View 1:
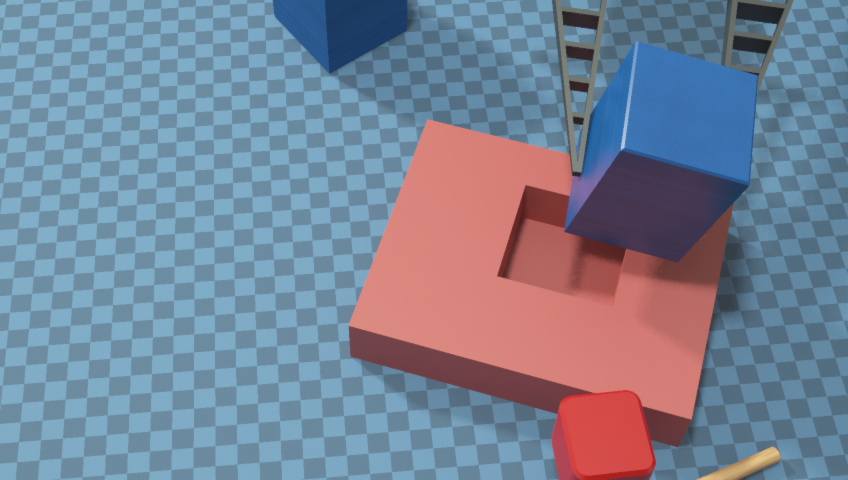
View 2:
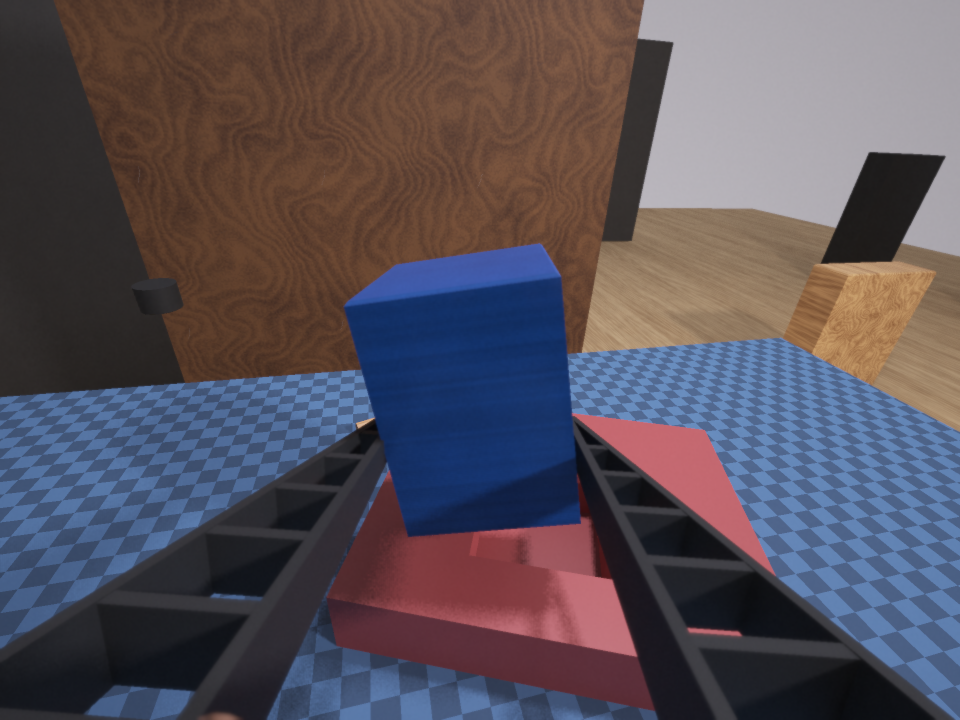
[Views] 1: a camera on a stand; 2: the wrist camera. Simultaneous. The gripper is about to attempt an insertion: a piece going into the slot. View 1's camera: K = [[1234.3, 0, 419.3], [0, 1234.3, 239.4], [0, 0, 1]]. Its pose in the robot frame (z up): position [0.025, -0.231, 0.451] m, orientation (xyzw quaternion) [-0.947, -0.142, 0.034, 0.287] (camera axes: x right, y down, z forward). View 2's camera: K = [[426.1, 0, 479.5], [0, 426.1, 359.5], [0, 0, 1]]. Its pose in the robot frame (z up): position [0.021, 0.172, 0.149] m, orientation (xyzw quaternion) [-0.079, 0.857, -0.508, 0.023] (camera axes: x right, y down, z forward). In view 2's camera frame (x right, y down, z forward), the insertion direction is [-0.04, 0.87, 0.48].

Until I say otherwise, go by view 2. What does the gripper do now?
Tilt the piece's top 12° right and 5° toward the camera, pivoting on its bottom. Turn it 6° clockwise, as seen from its top. Move the piece 18.3 mm right and 12.9 mm away from the camera. Then guide it straight in.
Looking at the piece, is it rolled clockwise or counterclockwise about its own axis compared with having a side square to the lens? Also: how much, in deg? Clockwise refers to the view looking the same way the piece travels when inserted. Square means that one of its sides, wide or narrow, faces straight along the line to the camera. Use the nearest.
7° clockwise
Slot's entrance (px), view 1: [567, 243]
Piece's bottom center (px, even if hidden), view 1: [627, 197]
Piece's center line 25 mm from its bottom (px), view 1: [649, 167]
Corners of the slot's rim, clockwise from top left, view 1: [525, 184], [636, 212], [613, 306], [496, 276]
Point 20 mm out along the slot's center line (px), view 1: [573, 216]
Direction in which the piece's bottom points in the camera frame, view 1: [-0.19, 0.42, 0.89]
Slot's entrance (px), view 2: [545, 509]
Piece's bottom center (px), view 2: [494, 477]
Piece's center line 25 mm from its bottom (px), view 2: [483, 409]
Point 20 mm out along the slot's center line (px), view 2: [551, 468]
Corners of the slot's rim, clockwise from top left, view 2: [489, 456], [605, 473], [620, 581], [469, 555]
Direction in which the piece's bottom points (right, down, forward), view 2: [0.15, 0.92, 0.37]
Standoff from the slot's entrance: 24.3 mm
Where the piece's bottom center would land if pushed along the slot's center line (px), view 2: [490, 529]
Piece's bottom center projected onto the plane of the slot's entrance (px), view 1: [618, 230]
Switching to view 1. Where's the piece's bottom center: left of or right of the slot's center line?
Right
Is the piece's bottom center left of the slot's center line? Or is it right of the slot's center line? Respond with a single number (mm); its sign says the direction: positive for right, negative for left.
18.8
